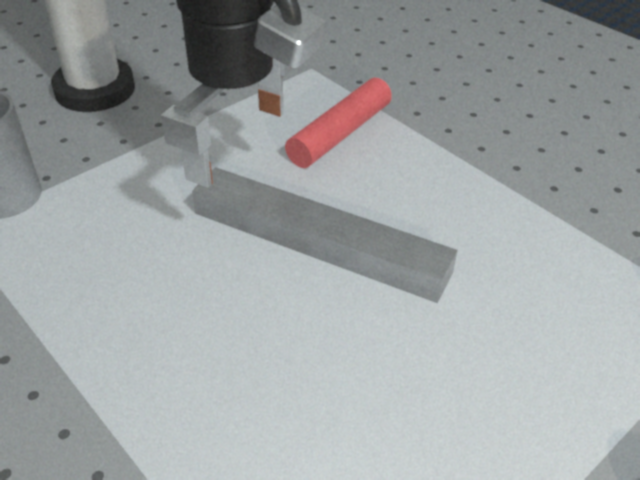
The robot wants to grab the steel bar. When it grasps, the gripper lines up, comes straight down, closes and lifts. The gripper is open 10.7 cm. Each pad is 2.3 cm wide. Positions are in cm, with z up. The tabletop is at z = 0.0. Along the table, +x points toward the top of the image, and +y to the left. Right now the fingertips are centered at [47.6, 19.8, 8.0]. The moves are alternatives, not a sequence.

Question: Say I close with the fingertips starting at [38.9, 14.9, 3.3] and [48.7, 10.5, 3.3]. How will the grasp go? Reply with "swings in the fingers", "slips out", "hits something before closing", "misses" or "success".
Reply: misses

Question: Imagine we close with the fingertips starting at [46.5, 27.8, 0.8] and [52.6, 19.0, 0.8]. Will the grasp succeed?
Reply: No
